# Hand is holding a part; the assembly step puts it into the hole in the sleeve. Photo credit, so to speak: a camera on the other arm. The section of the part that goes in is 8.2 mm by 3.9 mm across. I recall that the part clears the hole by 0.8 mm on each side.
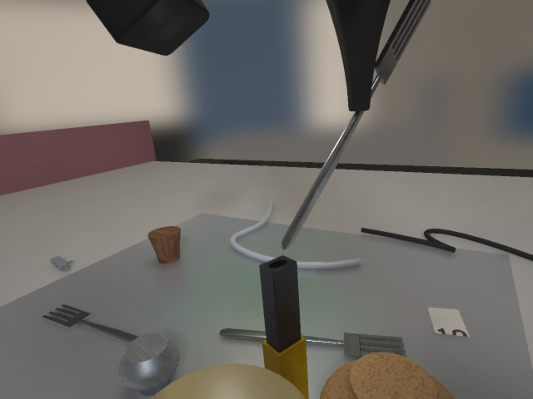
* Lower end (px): [283, 248]
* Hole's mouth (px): [278, 263]
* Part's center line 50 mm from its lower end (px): [335, 154]
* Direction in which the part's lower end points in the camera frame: [-0.46, 0.87, 0.19]
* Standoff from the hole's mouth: 6.7 mm
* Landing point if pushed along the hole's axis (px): [284, 260]
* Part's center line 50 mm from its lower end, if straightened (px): [276, 143]
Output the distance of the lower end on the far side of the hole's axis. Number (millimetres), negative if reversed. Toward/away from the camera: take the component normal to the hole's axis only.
2.6
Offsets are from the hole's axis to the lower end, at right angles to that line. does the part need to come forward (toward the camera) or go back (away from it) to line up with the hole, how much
forward, 2.6 mm
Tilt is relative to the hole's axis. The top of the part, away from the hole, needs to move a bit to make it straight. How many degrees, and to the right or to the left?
32° to the left
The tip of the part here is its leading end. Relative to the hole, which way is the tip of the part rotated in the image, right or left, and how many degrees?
Left, 32 degrees
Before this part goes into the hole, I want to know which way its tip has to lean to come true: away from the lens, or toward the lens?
Away from the lens
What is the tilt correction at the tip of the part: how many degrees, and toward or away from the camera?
5° away from the camera
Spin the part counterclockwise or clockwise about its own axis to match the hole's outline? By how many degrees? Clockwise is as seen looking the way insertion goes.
Hard to tell from this view: probably between 30° clockwise and 2° clockwise. A closer look or another angle would help.
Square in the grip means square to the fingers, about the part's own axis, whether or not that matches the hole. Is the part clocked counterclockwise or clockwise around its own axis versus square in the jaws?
Clockwise
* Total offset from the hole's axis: 4.2 mm
